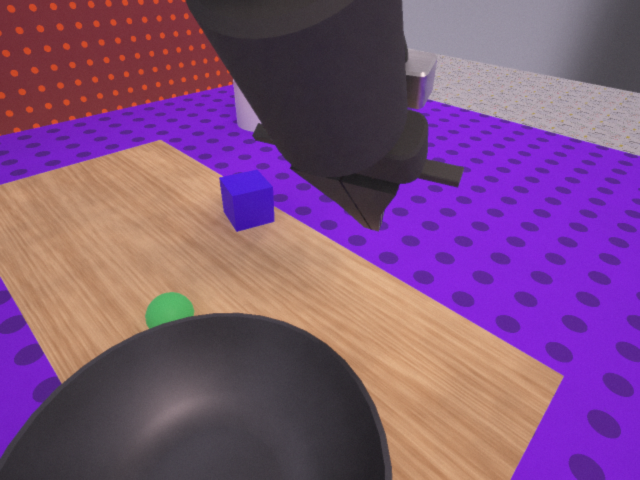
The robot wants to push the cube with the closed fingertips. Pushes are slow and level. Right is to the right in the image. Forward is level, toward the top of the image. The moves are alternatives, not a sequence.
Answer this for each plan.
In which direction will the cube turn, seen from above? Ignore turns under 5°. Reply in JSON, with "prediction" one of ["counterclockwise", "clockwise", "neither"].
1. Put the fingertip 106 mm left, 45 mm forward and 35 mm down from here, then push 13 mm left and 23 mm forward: {"prediction": "clockwise"}
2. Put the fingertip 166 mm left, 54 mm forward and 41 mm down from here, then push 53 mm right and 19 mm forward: {"prediction": "counterclockwise"}
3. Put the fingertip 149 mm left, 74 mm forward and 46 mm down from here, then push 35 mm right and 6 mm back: {"prediction": "counterclockwise"}
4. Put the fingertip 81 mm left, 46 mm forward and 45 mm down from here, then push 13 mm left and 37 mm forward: {"prediction": "counterclockwise"}
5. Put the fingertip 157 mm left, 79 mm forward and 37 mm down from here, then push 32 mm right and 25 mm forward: {"prediction": "clockwise"}
